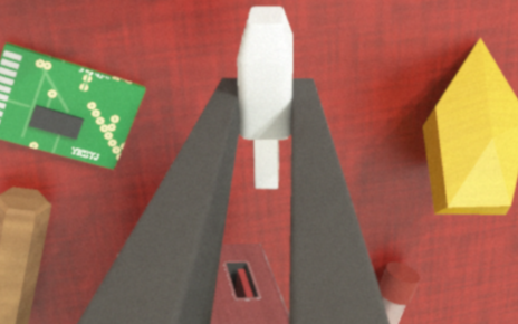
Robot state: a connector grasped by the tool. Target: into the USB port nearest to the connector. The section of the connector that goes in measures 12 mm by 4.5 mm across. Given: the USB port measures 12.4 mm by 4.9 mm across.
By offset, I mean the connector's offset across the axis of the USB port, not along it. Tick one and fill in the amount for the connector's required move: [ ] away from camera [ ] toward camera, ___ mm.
Away from camera, 0.8 mm
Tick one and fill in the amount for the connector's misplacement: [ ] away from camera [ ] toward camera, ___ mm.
Toward camera, 0.8 mm
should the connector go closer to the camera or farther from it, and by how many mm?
farther from the camera, 0.8 mm
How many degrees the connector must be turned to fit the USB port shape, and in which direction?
16° counterclockwise
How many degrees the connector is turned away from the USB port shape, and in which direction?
16° clockwise
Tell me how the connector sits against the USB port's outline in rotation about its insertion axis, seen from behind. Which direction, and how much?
Clockwise, 16 degrees
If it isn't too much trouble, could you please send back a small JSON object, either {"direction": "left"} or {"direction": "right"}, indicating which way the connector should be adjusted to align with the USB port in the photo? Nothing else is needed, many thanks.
{"direction": "left"}
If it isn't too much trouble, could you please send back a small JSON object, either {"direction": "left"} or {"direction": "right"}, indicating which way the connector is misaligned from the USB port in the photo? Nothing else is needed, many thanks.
{"direction": "right"}
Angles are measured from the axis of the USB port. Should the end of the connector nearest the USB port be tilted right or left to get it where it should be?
left
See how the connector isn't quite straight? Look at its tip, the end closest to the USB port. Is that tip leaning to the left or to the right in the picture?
Right
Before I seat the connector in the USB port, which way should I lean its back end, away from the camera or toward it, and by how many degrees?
Away from the camera, by 3 degrees.
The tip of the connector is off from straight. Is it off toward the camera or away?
away
